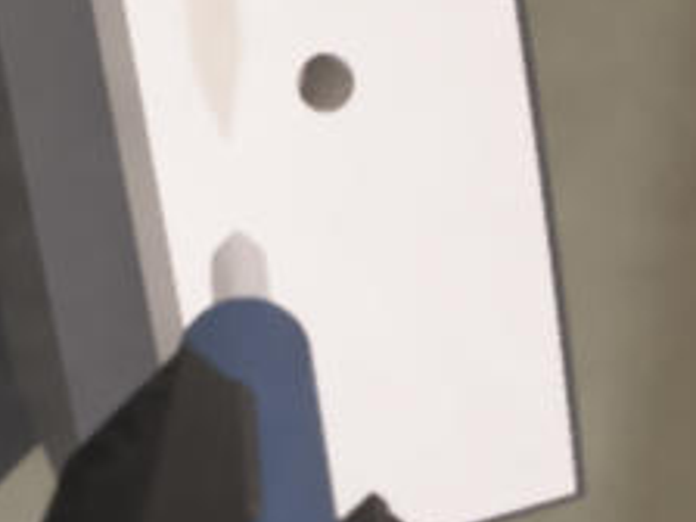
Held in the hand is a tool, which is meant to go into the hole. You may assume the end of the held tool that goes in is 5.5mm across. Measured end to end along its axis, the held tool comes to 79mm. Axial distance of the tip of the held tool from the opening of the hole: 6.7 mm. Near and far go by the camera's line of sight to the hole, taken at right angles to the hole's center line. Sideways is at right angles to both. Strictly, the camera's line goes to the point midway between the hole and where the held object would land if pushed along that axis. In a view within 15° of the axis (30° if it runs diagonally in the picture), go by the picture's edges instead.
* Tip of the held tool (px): [236, 232]
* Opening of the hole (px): [326, 82]
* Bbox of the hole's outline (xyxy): [296, 52, 355, 113]
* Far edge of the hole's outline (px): [352, 94]
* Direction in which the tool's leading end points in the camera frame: [0.00, -0.36, 0.93]
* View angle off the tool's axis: 21°
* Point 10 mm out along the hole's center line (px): [356, 89]
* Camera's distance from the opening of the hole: 16.2 cm
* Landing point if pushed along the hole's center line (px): [221, 222]
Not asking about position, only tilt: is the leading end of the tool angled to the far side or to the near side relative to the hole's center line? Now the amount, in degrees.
7° to the far side
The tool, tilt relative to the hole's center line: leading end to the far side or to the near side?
Far side
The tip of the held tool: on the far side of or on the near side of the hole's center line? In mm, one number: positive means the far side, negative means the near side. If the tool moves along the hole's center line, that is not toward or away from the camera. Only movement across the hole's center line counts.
-5.1
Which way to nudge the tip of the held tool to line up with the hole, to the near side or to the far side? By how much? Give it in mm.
5.1 mm to the far side
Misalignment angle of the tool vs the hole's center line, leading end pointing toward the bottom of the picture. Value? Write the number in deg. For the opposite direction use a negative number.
-16
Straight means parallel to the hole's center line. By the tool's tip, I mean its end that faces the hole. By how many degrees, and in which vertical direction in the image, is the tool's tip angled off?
16° up
